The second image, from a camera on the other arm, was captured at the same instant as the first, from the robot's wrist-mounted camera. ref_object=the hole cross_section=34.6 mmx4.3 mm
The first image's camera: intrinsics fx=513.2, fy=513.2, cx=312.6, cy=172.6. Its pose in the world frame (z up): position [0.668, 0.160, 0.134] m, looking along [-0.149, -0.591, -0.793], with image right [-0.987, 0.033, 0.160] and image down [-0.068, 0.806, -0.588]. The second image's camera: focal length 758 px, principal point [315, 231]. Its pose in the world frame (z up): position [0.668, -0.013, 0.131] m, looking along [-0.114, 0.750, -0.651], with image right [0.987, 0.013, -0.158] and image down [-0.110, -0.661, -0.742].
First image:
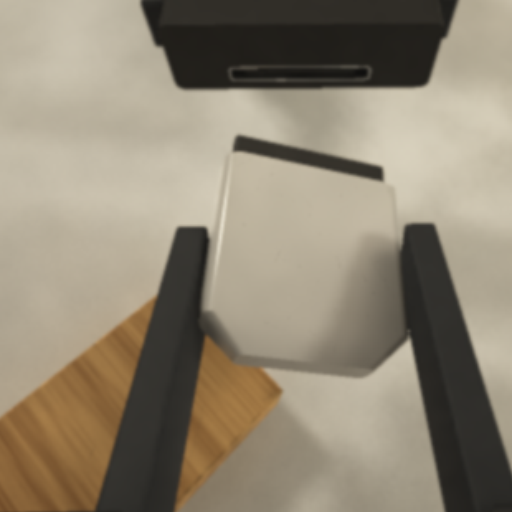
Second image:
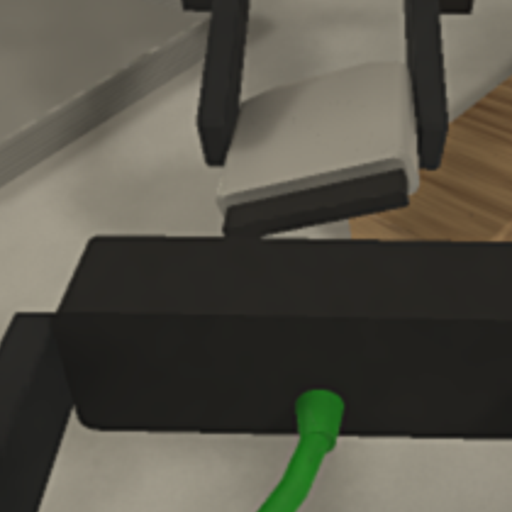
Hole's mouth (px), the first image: [300, 73]
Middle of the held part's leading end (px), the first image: [310, 155]
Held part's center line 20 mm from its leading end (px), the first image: [308, 234]
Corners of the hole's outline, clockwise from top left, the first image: [229, 68], [369, 67], [368, 78], [232, 79]
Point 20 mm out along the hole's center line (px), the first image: [300, 139]
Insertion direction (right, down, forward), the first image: [-0.02, -0.86, 0.51]
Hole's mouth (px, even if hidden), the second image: [322, 323]
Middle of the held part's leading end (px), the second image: [312, 218]
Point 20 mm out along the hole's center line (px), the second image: [324, 244]
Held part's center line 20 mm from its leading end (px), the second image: [319, 152]
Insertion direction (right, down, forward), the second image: [-0.03, 0.59, -0.81]
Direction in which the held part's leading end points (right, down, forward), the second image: [-0.07, 0.66, -0.75]
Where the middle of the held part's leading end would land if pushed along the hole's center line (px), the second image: [307, 316]
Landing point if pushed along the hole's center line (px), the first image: [309, 69]

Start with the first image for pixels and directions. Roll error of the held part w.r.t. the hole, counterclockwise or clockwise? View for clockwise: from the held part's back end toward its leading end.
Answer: Clockwise

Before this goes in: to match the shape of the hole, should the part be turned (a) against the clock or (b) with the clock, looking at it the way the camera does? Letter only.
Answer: a

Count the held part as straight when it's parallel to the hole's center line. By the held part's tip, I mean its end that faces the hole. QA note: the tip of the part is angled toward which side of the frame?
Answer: Right

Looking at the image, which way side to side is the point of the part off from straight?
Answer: Right

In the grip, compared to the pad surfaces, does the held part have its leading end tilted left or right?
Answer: Right

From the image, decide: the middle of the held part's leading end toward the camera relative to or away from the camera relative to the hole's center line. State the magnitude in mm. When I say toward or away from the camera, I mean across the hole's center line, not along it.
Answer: Toward, 2 mm

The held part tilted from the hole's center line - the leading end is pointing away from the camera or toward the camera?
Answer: Away

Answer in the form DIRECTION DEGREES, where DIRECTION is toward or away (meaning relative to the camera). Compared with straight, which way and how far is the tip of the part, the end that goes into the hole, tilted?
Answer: away 5

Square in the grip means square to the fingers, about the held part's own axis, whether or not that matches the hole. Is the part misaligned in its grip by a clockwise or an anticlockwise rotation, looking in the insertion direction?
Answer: Clockwise

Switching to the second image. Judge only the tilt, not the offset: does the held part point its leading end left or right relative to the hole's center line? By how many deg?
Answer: Left, 2°

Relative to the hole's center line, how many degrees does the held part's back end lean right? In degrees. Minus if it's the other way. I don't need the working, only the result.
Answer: 2
